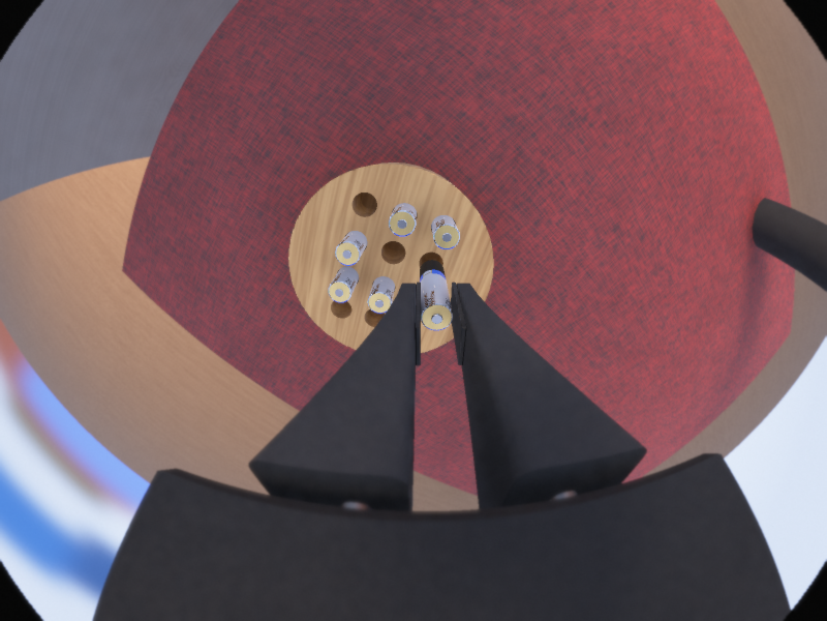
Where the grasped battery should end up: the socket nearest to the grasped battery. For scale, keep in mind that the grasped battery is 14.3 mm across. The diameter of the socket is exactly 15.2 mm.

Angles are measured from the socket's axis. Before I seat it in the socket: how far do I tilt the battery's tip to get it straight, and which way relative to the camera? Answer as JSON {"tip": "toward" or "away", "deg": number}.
{"tip": "away", "deg": 2}
